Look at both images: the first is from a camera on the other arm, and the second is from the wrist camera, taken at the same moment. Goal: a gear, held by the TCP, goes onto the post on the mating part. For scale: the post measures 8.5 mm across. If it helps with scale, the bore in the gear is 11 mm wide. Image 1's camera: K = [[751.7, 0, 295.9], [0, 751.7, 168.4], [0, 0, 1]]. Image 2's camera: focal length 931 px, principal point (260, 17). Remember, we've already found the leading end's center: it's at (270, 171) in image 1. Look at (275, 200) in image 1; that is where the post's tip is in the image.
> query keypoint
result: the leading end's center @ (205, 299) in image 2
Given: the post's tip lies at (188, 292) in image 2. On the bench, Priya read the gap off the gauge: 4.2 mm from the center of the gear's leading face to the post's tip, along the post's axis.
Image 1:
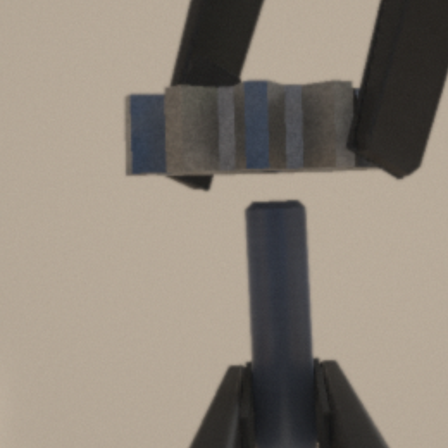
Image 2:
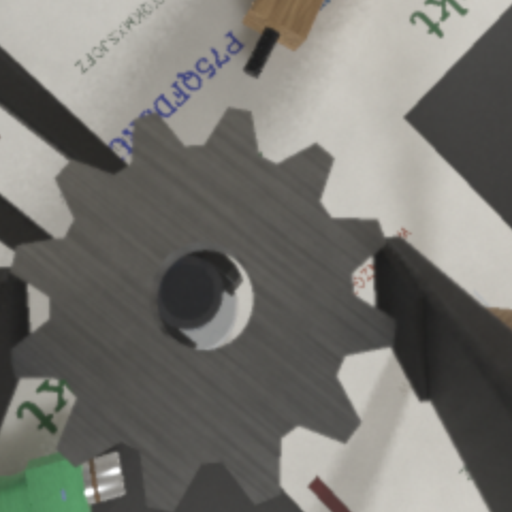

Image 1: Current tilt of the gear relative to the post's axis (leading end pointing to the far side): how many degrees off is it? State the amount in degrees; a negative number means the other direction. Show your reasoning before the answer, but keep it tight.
If it were straight, the gear would be seen about 92° from end-on
It's seen about 91° from end-on
Its rear end leans 92 - 91 = 1° to the near side, so its leading end points to the far side
Answer: 1

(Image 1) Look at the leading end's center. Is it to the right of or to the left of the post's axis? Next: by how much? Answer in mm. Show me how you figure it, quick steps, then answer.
Leading end at (270, 171), post at (275, 200)
Gap along the axis ≈ 4.2 mm
Pushed straight on, it lands at (271, 201)
Its miss has a component of 3.4 px left
Scale that way ≈ 7.15 px/mm
Offset = 3.4 / 7.15 = 0.5 mm
Answer: left, 0.5 mm
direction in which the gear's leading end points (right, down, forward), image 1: [0.03, 1.00, -0.02]
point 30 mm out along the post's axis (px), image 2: (183, 277)
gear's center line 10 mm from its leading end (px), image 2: (202, 295)
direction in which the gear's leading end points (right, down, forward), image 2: [-0.03, 0.32, 0.95]
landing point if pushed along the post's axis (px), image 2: (205, 300)

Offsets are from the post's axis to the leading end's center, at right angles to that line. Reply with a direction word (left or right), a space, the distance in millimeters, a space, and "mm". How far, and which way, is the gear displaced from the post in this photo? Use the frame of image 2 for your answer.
right 2.0 mm

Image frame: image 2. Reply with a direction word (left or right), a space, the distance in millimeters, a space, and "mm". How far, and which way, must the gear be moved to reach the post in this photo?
left 2.0 mm

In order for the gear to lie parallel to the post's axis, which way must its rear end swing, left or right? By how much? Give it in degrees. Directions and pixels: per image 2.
right, 2°

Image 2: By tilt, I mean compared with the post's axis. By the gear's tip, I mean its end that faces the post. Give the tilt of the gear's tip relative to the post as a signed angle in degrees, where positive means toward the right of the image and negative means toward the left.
+2°
